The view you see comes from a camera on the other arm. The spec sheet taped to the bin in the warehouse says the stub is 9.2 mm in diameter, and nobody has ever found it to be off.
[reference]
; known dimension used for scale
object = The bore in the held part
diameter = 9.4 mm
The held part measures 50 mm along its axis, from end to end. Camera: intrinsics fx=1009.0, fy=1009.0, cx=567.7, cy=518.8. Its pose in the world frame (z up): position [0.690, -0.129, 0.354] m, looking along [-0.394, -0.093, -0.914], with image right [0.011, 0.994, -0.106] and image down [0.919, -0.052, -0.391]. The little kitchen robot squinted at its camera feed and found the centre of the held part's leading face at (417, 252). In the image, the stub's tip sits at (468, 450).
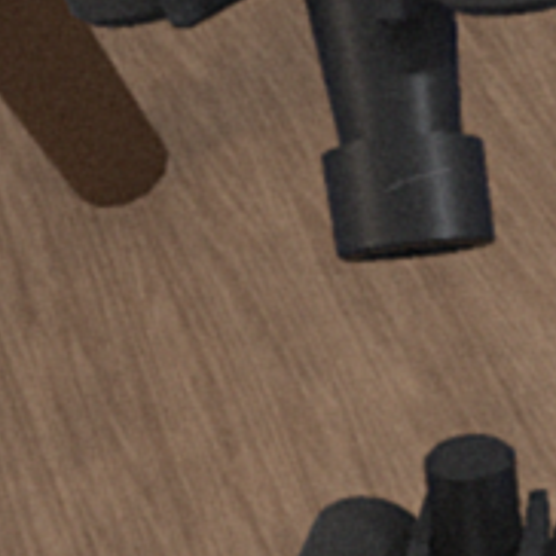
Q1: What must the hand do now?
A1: Tilt the held part's tail end 19° toward the viewer, pivoting on its leading end. Shift the held part 0.0024 m to the right and 0.0039 m away from the viewer. Then push it straight on.

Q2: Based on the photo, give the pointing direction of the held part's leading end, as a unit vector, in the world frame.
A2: [0.82, 0.05, -0.57]

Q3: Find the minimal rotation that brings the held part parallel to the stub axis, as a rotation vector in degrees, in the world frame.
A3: [-4, 19, -4]

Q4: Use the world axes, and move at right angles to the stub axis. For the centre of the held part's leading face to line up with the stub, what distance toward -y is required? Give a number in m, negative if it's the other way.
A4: -0.0016
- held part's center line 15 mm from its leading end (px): (390, 62)
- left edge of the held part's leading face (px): (337, 261)
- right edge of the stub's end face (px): (507, 446)
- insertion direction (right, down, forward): [0.05, 0.87, 0.50]
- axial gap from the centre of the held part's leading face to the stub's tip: 0.0206 m
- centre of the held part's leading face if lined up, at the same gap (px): (444, 238)
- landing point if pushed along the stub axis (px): (445, 471)
